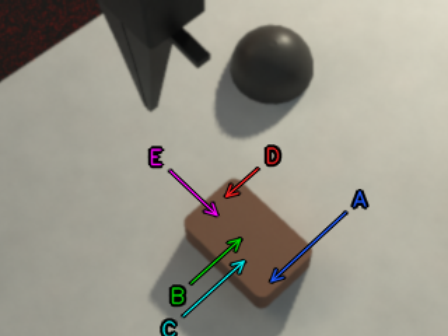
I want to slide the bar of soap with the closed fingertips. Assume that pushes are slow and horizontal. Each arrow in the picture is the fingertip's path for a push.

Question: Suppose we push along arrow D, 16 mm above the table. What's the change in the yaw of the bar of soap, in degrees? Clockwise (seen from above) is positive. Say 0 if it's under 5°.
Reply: -14
